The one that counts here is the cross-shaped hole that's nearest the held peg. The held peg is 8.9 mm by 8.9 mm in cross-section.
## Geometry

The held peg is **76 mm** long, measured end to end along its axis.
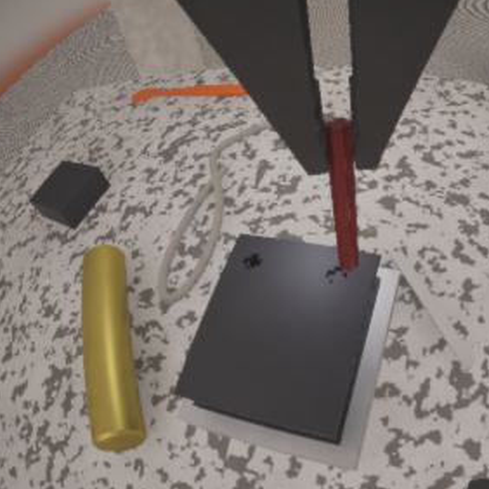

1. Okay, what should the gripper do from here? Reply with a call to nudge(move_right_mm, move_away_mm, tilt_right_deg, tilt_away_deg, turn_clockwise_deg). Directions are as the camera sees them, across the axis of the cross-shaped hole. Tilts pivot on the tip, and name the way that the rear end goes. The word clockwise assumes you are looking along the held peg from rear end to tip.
nudge(-6.5, -4.3, -1, -3, 11)
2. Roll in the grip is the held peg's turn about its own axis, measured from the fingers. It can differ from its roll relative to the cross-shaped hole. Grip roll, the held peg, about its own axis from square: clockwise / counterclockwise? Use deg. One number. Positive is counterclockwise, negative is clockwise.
-8
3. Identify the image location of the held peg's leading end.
[349, 264]
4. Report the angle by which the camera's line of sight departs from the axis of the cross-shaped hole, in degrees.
33°
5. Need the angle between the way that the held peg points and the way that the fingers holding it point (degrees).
3°
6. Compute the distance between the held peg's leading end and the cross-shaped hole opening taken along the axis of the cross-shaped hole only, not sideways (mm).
1 mm
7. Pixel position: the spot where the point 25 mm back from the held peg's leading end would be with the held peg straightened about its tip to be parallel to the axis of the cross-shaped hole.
[345, 230]
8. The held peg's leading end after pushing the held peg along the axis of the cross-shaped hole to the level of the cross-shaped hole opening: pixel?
[349, 265]
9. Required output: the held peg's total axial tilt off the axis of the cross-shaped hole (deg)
3°
